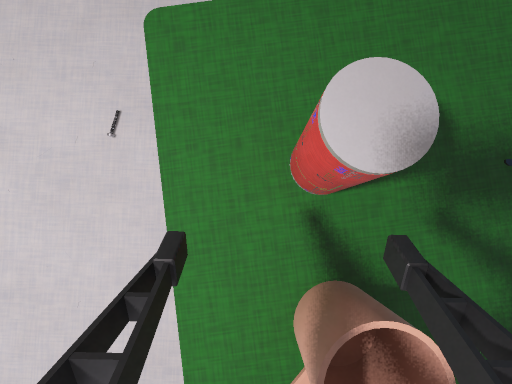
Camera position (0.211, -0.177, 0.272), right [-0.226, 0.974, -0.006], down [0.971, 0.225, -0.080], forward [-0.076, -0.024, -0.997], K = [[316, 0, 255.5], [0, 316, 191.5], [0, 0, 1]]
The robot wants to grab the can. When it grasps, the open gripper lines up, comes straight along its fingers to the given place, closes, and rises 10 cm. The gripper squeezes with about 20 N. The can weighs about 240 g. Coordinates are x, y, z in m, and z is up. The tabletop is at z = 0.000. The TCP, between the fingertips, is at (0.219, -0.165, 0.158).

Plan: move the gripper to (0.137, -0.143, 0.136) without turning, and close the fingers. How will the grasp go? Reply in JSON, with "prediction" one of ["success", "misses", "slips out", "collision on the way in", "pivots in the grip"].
{"prediction": "slips out"}

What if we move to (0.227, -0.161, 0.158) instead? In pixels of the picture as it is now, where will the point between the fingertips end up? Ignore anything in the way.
(292, 271)

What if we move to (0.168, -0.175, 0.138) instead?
(284, 119)

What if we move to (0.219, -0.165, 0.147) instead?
(283, 242)

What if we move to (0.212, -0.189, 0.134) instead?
(231, 212)
